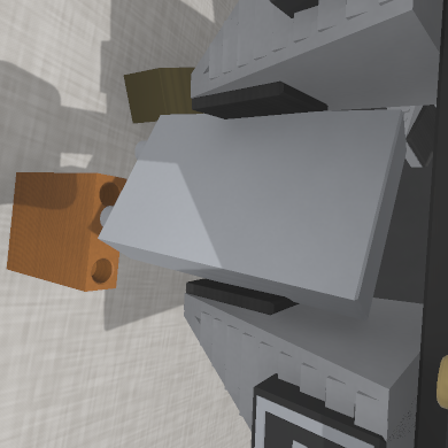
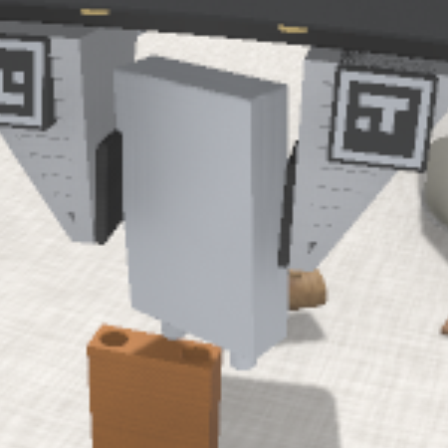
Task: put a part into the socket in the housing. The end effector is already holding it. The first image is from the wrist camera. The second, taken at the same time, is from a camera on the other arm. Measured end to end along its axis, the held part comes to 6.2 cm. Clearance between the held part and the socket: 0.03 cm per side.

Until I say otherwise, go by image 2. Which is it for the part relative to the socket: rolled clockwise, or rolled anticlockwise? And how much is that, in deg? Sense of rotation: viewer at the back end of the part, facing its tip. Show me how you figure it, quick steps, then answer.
Across its tip, its midline runs from [165, 330] to [253, 369]
Matched to the socket, that would run from [153, 341] to [264, 356]
So it's rolled about 24° clockwise
So: clockwise, 24°

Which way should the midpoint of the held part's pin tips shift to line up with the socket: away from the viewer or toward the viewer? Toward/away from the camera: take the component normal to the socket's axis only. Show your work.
Image 2: tip at [208, 349], socket at [154, 346]
Image 1: tip at [125, 183], socket at [106, 232]
Let g be the gap along the axis, d the offset away from image 2's camera, and s the offset to the right in image 2
s ≈ 11.8 mm
In image 2 it looks -0.7 mm out along the axis: 0.83 g + 0.56 d - 0.02 s = -0.7
In image 1 it looks 2.4 mm out along the axis: 0.64 g - 0.72 d - 0.28 s = 2.4
Solving: g = 3.0 mm, d = -5.3 mm
So: away

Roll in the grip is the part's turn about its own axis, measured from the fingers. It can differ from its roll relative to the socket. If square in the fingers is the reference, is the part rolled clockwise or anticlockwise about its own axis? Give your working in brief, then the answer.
Across its tip, its midline runs from [165, 330] to [253, 369]
Square in the fingers, that would run from [152, 344] to [265, 353]
So it's rolled about 29° clockwise
So: clockwise

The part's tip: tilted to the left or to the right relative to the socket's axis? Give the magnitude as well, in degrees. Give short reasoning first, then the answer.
Tip at [208, 349]
50 mm back along its center line: [199, 134]
If it were straight, that would be at [215, 133]
The difference has a component of 16.1 px to the left
At about 5.18 px/mm, that's 16.1 / 5.18 = 3.1 mm
Its back end leans asin(3.1 / 50) = 4° that way, so its tip points to the right
So: right, 4°

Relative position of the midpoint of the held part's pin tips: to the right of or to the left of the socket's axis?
right

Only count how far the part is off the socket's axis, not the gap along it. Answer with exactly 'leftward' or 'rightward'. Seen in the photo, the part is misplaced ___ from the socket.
rightward
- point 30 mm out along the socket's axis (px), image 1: [201, 246]
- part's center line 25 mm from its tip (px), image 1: [205, 192]
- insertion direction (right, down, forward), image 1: [-0.83, -0.07, 0.56]
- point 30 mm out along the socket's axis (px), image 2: [154, 226]
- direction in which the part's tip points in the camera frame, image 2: [0.02, 0.90, 0.44]
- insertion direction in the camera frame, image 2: [-0.04, 0.90, 0.43]
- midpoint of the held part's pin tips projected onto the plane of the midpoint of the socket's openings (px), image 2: [207, 360]
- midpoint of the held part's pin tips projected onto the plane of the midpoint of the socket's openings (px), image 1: [117, 183]
